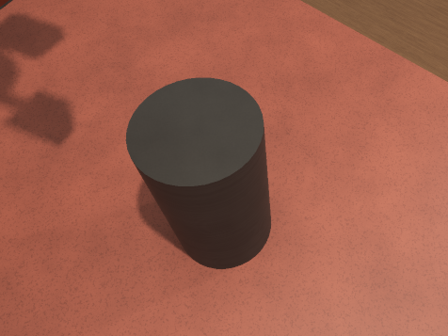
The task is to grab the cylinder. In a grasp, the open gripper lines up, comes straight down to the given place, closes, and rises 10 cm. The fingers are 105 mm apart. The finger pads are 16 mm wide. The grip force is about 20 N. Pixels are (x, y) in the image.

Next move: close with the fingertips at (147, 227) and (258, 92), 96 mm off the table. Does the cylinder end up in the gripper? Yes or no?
Yes
